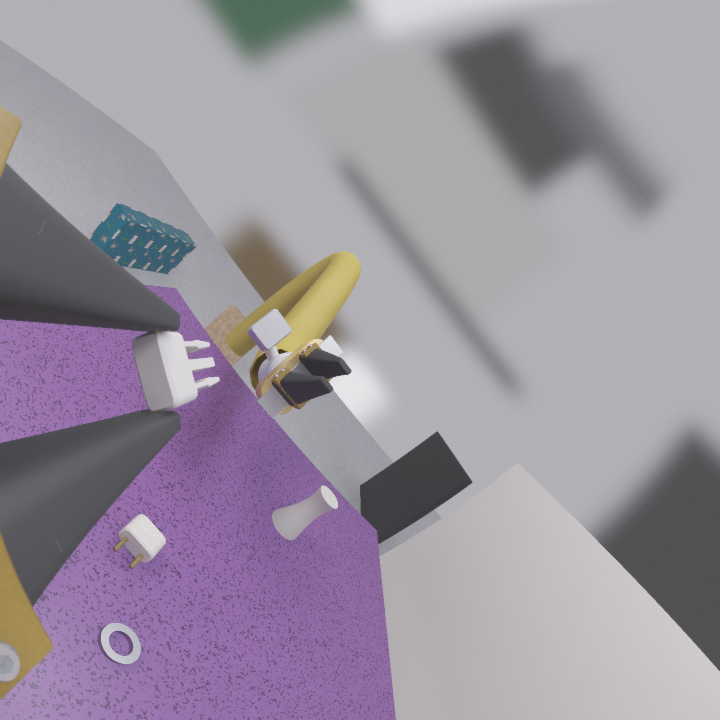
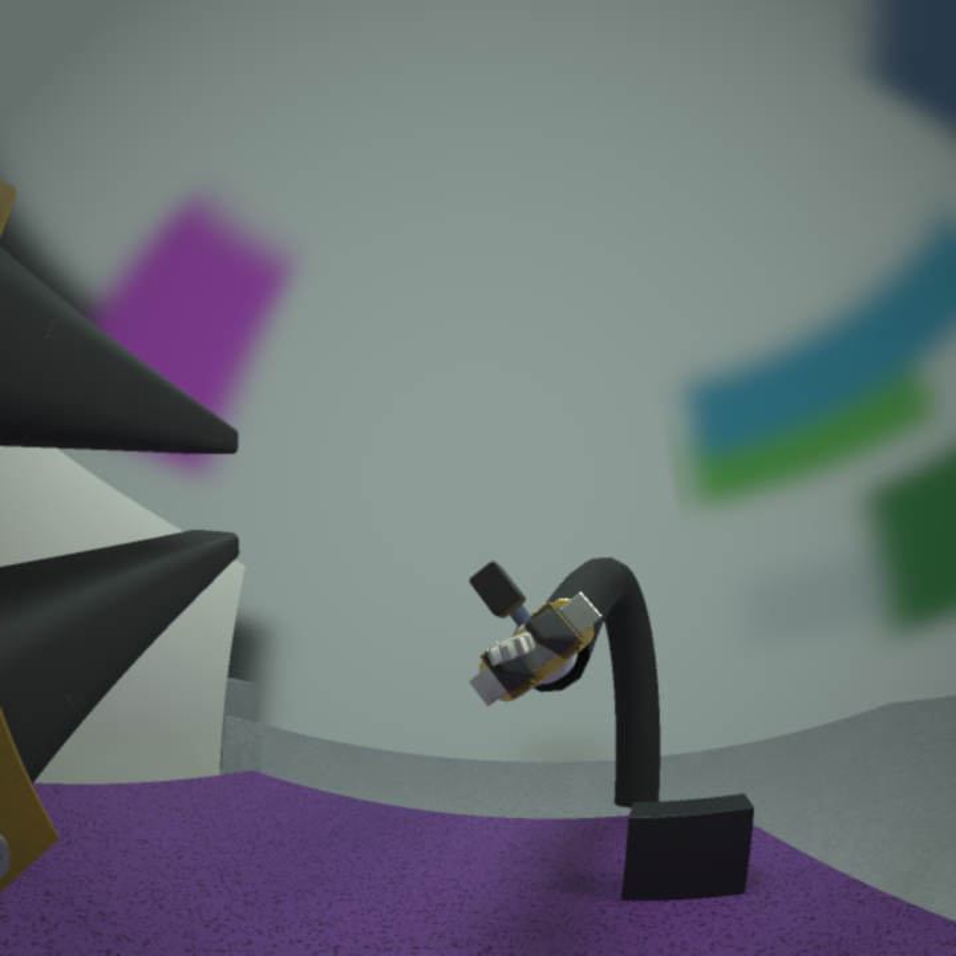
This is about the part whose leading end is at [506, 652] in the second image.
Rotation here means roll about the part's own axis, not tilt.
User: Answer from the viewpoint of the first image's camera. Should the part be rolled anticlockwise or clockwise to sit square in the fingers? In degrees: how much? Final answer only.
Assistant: Clockwise, 17°
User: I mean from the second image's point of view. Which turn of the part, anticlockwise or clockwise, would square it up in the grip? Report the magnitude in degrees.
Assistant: Anticlockwise, 17°
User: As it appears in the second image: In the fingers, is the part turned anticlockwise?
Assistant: No
